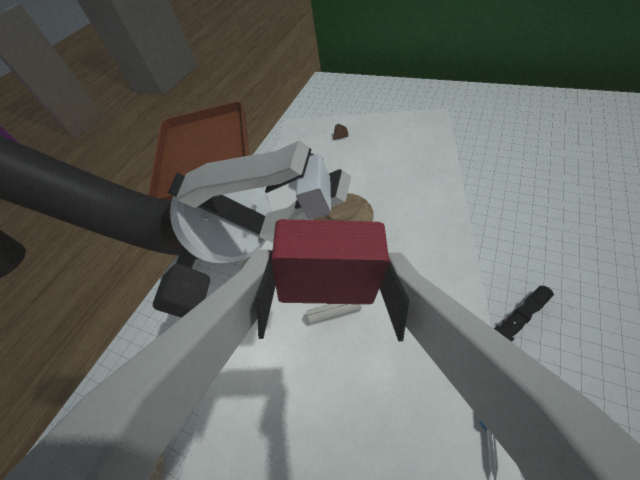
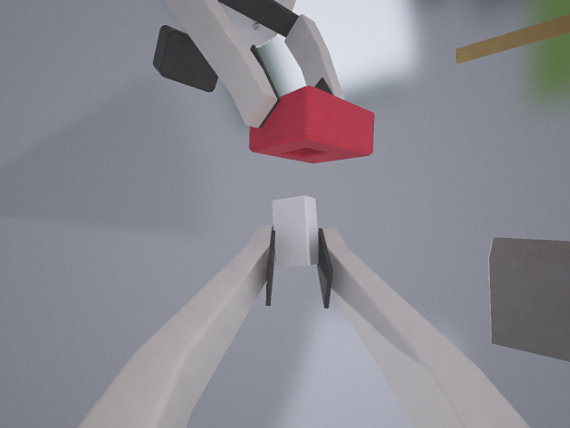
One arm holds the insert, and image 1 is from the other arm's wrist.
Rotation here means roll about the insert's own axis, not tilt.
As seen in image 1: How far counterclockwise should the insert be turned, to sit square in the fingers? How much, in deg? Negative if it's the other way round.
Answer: 29

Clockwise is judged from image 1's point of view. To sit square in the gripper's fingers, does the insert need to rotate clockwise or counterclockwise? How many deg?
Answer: counterclockwise, 29 degrees
